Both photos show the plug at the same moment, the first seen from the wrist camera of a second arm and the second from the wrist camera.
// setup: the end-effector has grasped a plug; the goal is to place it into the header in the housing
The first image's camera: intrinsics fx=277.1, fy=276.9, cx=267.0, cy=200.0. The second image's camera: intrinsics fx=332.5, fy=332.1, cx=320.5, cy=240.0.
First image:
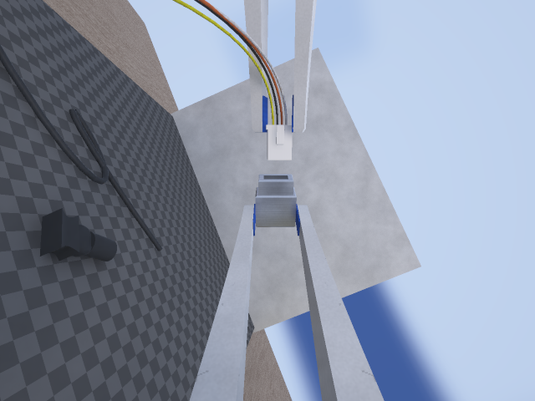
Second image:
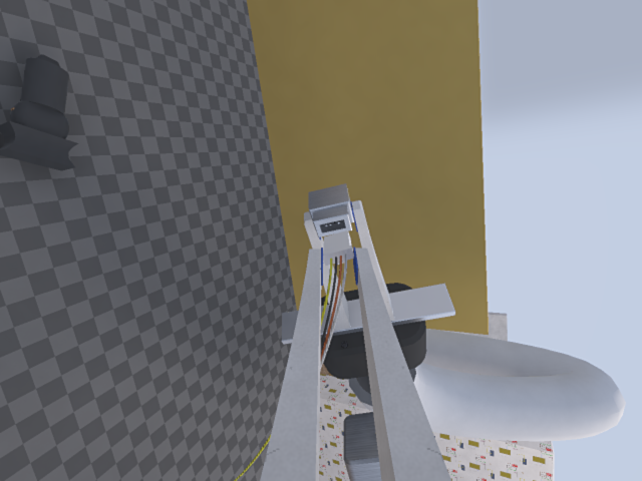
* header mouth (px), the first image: (275, 177)
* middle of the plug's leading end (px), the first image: (279, 160)
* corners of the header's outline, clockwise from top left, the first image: (263, 175), (287, 175), (288, 179), (263, 179)
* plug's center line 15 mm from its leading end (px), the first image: (279, 126)
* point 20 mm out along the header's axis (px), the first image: (276, 135)
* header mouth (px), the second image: (332, 226)
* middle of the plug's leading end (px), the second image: (337, 237)
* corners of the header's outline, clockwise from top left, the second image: (319, 224), (344, 219), (346, 228), (321, 233)
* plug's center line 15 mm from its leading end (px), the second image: (338, 256)
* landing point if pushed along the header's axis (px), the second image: (335, 225)
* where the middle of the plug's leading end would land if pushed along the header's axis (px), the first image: (278, 177)
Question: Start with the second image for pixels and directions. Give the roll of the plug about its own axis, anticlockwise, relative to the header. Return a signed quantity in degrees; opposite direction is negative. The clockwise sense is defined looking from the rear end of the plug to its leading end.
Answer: 4
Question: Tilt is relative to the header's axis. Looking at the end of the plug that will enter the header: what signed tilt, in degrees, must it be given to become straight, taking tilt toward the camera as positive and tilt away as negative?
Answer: 11°
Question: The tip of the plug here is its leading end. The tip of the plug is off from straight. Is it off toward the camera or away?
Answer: away
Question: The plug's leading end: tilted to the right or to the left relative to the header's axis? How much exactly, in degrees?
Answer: right, 1 degree
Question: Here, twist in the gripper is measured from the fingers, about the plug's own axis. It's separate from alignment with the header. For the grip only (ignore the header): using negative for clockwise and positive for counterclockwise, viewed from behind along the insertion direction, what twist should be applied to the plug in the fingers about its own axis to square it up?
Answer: -17°
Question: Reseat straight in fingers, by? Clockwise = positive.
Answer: +17°
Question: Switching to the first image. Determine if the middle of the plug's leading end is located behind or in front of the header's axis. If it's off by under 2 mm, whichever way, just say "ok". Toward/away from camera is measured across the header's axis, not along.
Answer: ok
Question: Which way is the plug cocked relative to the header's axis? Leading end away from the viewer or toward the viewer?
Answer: toward
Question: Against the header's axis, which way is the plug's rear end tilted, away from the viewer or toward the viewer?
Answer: away
